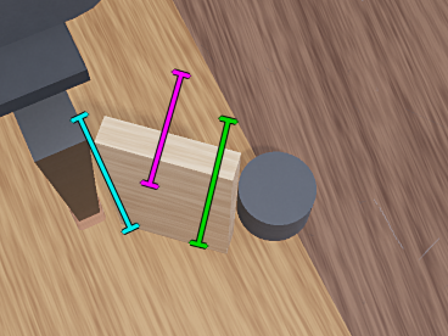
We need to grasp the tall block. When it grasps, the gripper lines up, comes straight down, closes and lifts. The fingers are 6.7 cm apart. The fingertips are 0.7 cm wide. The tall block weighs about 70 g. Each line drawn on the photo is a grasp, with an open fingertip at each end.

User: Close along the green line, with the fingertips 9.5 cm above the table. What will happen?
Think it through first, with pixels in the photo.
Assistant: Open fingertips: [198, 244] and [228, 120]
Way in: clear.
The fingers overlap it by 2.7 cm from their tips.
Width at the pads: 1.4 cm
Once gripped, the pads press on it head-on.
Weight: about 70 g
Center of mass: [172, 193], 2.2 cm horizontally from the middle of where it's gripped
The pads can hold that.
Answer: It's held firmly, and lifts cleanly.
